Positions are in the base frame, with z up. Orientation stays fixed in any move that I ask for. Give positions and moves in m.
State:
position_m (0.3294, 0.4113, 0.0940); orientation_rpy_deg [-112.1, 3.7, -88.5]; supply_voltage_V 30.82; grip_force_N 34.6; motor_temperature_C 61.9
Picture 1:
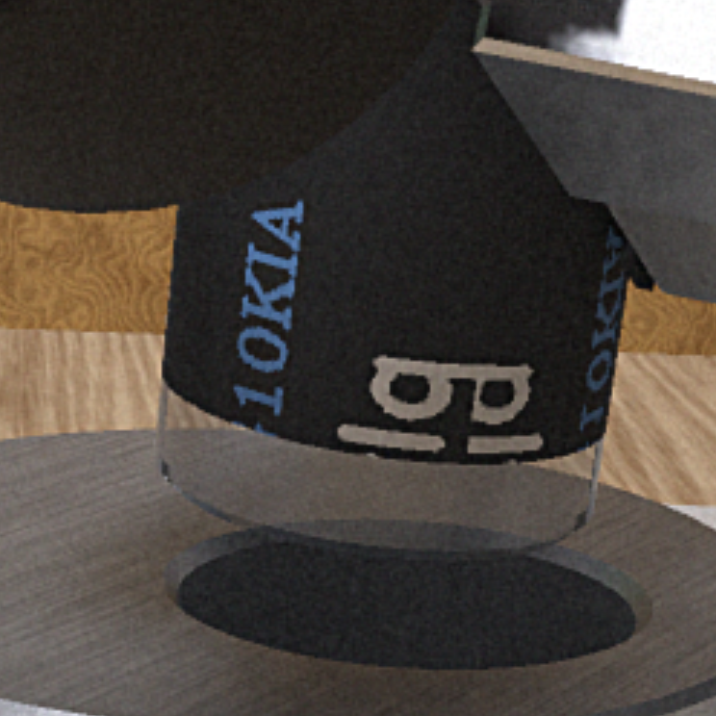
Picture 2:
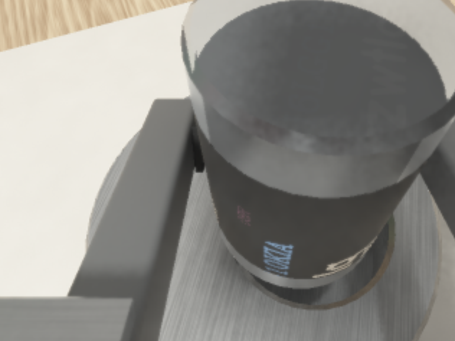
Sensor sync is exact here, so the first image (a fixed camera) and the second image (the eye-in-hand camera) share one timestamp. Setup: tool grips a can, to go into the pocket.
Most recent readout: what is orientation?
[-112.1, 3.7, -88.5]

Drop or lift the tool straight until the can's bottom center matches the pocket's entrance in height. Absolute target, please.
(0.3294, 0.4113, 0.0818)
